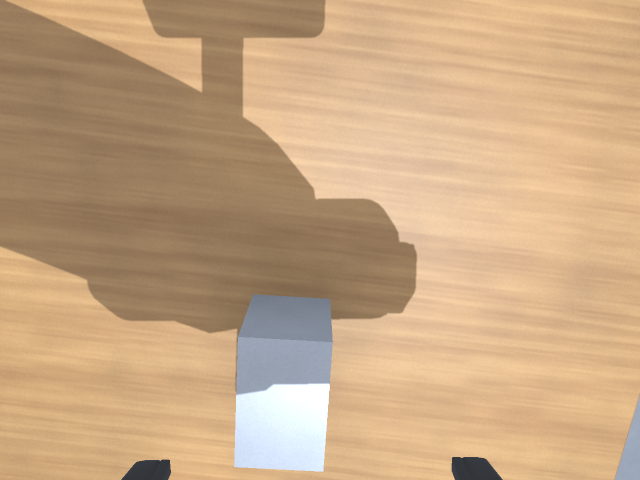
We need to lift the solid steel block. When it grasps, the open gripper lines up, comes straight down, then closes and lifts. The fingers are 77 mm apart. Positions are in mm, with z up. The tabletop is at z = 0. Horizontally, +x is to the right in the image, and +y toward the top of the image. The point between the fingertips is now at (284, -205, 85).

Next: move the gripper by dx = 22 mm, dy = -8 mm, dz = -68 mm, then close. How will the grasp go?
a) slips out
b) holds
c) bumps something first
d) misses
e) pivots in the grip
c

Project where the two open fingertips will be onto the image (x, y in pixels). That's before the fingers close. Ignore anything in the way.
(273, 374) and (464, 372)

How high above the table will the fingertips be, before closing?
18 mm
